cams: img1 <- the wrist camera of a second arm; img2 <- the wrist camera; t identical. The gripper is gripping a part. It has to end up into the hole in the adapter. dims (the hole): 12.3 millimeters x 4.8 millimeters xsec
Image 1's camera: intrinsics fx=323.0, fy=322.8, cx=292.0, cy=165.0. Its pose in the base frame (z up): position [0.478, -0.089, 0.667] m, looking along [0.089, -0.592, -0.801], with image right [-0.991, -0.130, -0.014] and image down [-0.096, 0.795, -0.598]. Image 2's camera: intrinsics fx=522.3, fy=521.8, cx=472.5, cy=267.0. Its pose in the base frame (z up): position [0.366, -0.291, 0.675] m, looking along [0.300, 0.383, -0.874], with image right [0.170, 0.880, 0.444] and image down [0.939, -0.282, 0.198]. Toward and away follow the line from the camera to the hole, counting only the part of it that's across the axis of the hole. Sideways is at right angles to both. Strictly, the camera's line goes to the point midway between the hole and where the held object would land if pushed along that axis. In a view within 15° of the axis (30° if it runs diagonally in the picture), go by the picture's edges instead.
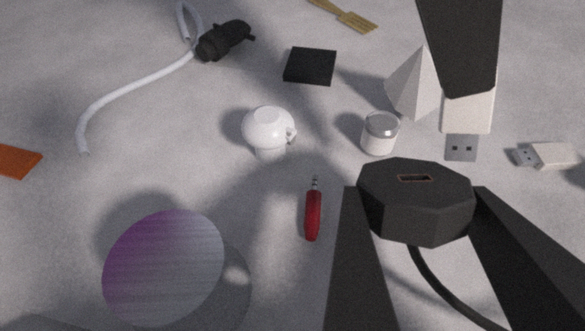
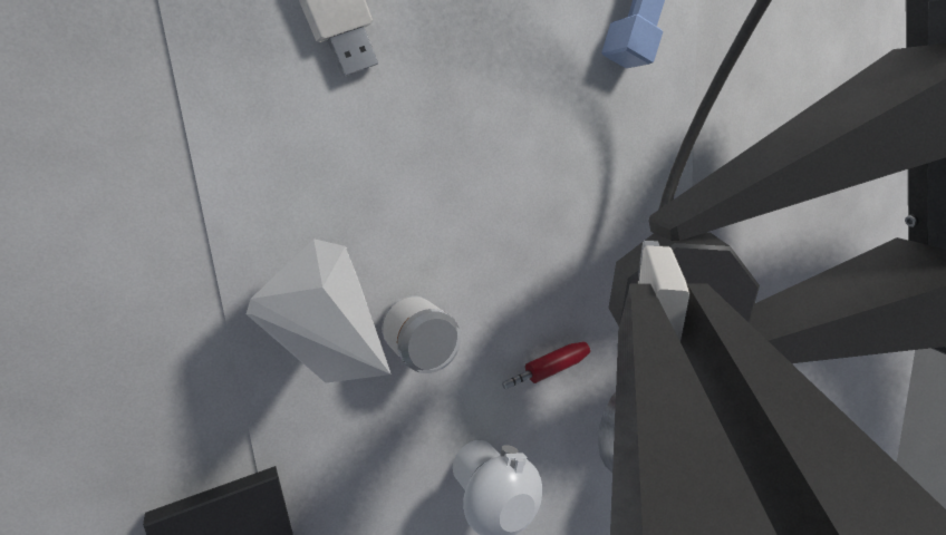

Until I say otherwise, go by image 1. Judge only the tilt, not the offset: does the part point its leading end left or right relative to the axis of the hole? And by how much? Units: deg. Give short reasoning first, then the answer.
Leading end at (459, 160)
20 mm back along its center line: (464, 112)
If it were straight, that would be at (470, 114)
The difference has a component of 5.1 px left
At about 2.78 px/mm, that's 5.1 / 2.78 = 1.8 mm
Its back end leans asin(1.8 / 20) = 5° that way, so its leading end points right
So: right, 5°
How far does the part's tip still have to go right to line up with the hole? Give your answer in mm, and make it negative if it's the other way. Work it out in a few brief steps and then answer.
Leading end at (459, 160), hole at (414, 177)
Gap along the axis ≈ 3.1 mm
Pushed straight in, it lands at (457, 166)
Its miss has a component of 39.6 px right
Scale that way ≈ 2.64 px/mm
Offset = 39.6 / 2.64 = 15.0 mm
So: -15.0
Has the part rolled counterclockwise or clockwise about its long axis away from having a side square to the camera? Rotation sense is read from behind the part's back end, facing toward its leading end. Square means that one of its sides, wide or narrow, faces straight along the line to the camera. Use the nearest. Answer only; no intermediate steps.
counterclockwise
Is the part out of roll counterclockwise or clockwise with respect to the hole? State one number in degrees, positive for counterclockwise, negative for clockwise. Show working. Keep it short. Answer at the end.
Across its leading end, its midline runs from (443, 159) to (475, 161)
Matched to the hole, that would run from (445, 160) to (473, 160)
So it's rolled about 19° clockwise
So: -19
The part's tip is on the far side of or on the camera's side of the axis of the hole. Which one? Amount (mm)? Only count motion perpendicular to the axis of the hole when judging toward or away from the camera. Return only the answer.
far side, 18.5 mm
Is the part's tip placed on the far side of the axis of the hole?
yes
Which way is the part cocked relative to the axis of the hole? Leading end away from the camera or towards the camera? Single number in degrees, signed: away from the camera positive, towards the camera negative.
-9
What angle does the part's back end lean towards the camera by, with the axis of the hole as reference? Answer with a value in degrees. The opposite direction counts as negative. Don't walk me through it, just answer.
-9
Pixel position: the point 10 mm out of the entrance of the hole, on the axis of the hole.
(418, 155)
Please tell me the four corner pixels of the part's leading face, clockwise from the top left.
(443, 158), (473, 159), (476, 162), (444, 160)
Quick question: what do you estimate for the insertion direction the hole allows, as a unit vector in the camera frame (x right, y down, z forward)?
[0.01, 0.90, 0.43]
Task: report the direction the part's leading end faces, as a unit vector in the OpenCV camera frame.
[0.02, 0.97, 0.26]
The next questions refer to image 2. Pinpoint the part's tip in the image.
(647, 258)
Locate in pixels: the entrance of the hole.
(686, 306)
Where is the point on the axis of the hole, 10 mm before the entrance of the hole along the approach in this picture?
(698, 320)
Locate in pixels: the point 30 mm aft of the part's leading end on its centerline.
(662, 304)
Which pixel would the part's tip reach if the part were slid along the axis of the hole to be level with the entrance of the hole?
(644, 255)
